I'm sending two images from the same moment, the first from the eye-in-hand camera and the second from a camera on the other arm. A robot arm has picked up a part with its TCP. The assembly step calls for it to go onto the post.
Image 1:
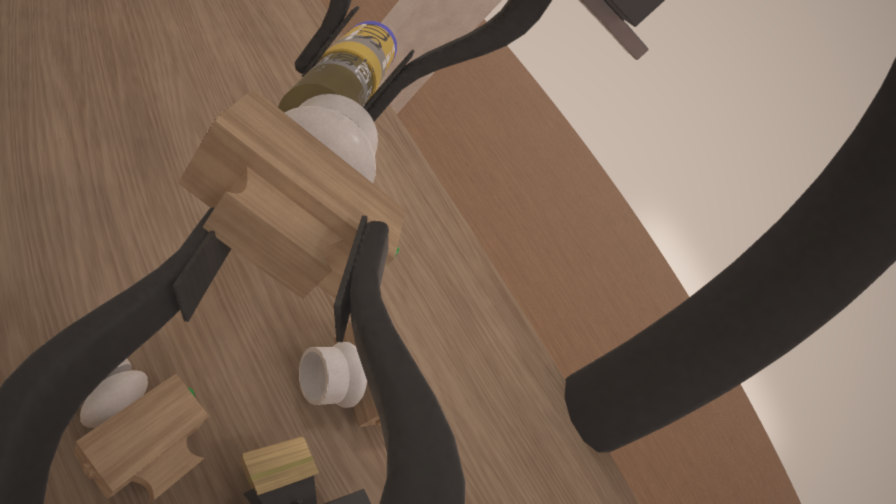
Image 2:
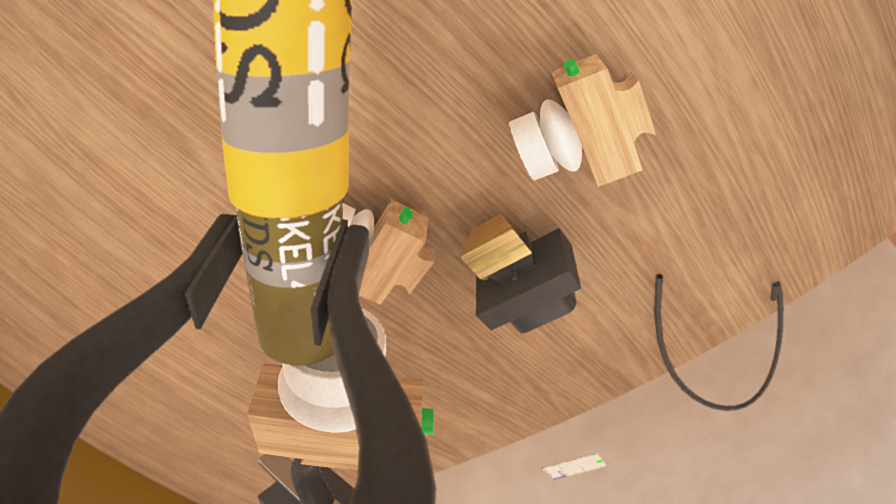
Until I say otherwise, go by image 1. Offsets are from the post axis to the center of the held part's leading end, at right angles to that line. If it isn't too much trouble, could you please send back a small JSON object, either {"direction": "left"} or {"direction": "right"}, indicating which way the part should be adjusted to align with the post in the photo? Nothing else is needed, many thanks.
{"direction": "left"}
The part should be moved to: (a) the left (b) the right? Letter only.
a
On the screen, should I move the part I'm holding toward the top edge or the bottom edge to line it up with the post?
top
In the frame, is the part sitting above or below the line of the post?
Below
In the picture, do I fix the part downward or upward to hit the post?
Fix it upward in the picture.
